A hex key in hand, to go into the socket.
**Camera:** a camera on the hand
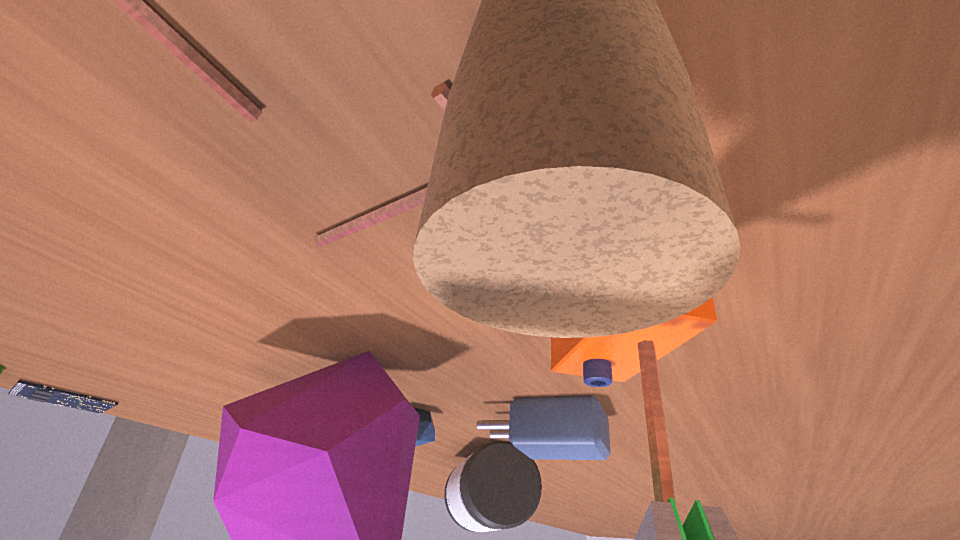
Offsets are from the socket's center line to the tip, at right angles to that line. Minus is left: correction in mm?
-10.9 mm
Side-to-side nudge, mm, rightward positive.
-10.9 mm
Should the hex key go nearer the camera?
No
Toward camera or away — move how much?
27.4 mm away from the camera.
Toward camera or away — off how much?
27.4 mm toward the camera.
